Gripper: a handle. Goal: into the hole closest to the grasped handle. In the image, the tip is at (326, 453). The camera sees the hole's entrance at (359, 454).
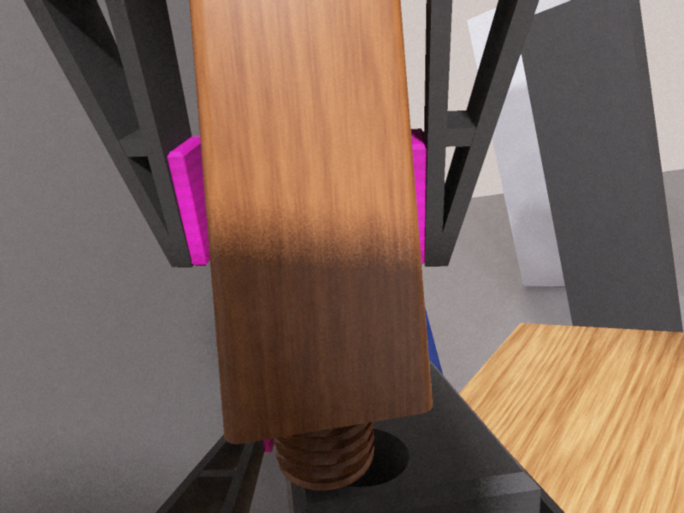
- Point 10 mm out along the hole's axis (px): (358, 400)

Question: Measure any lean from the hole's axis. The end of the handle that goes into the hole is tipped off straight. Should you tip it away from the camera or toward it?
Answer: toward

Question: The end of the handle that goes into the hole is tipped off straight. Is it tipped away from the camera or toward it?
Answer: away
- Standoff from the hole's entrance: 0.29 cm
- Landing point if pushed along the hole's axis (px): (326, 470)
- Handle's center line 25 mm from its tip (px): (314, 315)
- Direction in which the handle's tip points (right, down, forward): [0.05, 0.93, 0.36]

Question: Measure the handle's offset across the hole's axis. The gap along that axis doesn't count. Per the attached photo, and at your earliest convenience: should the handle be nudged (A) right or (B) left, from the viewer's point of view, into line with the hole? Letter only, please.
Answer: A

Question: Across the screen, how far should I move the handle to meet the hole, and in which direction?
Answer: 5.6 mm to the right

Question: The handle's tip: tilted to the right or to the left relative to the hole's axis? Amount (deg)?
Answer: 1 degree right

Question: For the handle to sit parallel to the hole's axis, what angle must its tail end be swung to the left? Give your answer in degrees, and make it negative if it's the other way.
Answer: -1

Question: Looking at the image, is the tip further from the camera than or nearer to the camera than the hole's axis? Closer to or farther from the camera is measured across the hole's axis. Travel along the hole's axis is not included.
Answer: Nearer
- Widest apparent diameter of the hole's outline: 99 px
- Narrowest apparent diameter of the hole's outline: 59 px
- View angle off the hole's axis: 56 degrees
